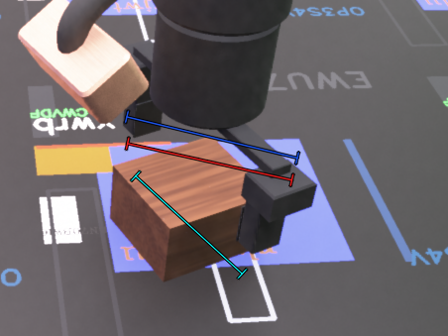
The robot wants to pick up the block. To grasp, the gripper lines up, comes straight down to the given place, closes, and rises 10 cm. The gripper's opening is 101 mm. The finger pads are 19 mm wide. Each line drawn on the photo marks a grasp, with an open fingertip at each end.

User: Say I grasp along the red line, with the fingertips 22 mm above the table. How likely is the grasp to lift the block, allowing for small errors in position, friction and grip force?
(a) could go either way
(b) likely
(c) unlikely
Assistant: c
